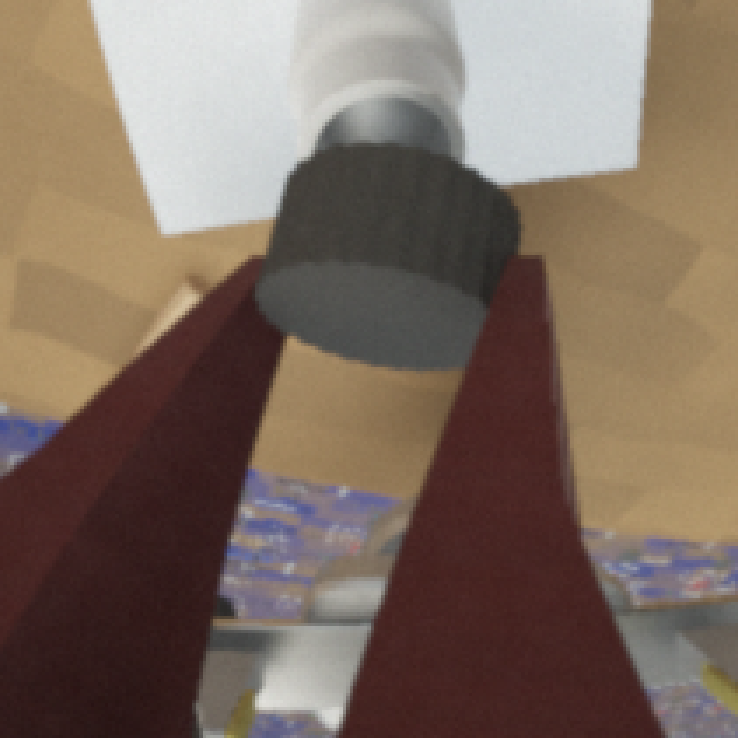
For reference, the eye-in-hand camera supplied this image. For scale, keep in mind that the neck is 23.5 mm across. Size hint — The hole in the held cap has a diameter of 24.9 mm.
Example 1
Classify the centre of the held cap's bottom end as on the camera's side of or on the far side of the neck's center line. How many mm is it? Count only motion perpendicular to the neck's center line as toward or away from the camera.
Camera's side, 1 mm
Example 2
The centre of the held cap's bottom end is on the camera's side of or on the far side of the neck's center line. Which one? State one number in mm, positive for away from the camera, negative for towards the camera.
-1
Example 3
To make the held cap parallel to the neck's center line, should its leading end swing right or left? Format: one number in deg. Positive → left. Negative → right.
16
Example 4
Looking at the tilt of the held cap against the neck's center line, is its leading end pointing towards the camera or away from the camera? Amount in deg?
Towards, 20 degrees
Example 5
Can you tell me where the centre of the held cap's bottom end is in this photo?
[401, 213]
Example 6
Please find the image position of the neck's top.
[382, 156]
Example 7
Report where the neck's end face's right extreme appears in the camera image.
[463, 148]
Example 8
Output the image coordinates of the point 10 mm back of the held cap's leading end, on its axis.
[387, 285]
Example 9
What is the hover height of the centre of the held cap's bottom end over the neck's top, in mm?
13 mm
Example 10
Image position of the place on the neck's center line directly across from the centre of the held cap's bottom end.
[387, 218]
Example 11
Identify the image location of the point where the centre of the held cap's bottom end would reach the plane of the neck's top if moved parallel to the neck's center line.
[395, 151]
